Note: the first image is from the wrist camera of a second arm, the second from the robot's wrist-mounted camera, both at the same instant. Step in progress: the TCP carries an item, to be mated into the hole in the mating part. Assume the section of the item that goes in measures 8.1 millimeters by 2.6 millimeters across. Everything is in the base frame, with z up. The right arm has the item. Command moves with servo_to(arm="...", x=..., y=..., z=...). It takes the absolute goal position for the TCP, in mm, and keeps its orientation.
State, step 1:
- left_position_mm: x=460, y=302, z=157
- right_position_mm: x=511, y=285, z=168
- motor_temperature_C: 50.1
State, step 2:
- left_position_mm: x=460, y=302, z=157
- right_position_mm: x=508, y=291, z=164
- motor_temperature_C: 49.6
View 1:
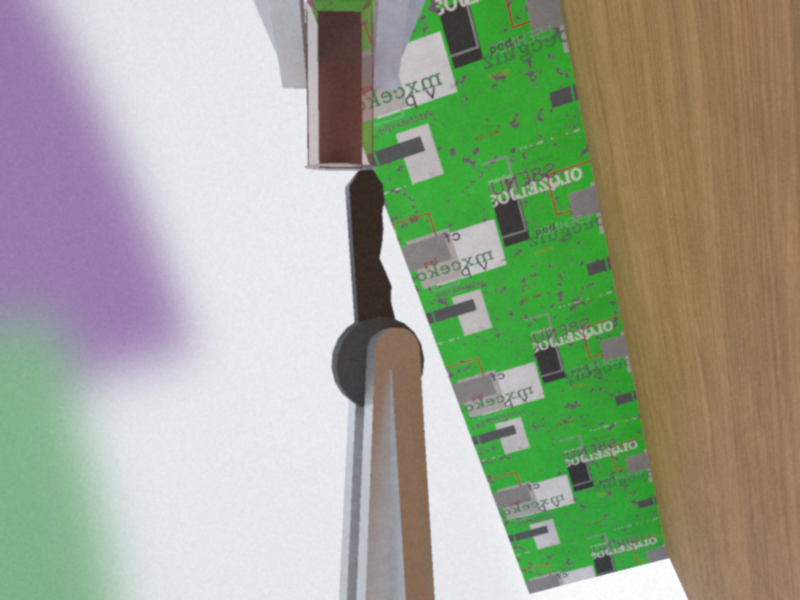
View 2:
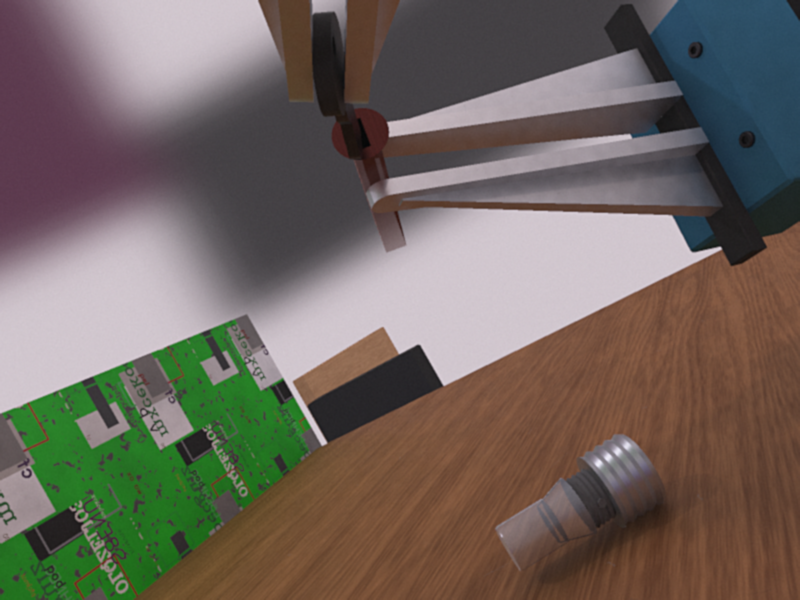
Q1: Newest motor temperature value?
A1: 49.6 C
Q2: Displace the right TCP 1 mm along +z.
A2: servo_to(arm="right", x=508, y=291, z=165)
